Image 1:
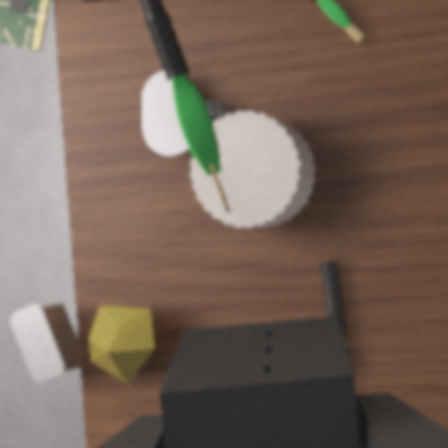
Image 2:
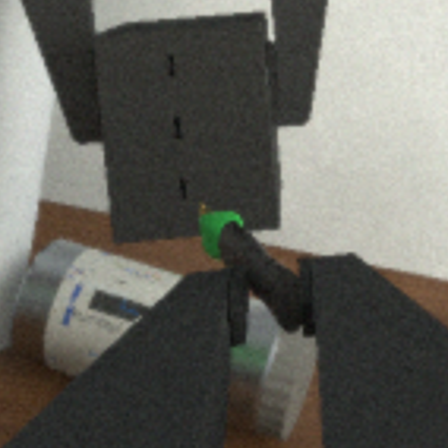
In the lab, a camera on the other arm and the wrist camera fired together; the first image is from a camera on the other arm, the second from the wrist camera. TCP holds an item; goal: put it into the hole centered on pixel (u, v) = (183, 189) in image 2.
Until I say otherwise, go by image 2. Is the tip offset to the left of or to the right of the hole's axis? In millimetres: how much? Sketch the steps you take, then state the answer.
Tip at (203, 215), hole at (183, 189)
Gap along the axis ≈ 26.3 mm
Pushed straight in, it lands at (212, 187)
Its miss has a component of 29.3 px to the right
Scale that way ≈ 5.02 px/mm
Offset = 29.3 / 5.02 = 5.8 mm
So: 5.8 mm right
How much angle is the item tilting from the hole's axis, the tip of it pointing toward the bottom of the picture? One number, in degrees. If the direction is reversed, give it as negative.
2
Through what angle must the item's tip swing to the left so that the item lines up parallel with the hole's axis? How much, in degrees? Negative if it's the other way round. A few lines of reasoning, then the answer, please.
Tip at (203, 215)
50 mm back along its center line: (266, 279)
If it were straight, that would be at (176, 293)
The difference has a component of 89.6 px to the right
At about 7.31 px/mm, that's 89.6 / 7.31 = 12.3 mm
Its back end leans asin(12.3 / 50) = 14° that way, so its tip points to the left
So: -14
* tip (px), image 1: (228, 211)
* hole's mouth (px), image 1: (269, 333)
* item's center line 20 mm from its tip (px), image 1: (193, 116)
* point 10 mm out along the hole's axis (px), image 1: (264, 286)
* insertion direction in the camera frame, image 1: [0.08, 0.98, 0.20]
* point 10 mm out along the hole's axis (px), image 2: (178, 199)
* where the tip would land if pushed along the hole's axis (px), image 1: (241, 335)
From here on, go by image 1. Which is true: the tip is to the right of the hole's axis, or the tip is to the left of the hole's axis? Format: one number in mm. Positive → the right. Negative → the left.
-5.8
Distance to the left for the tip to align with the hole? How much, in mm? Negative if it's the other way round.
-5.8
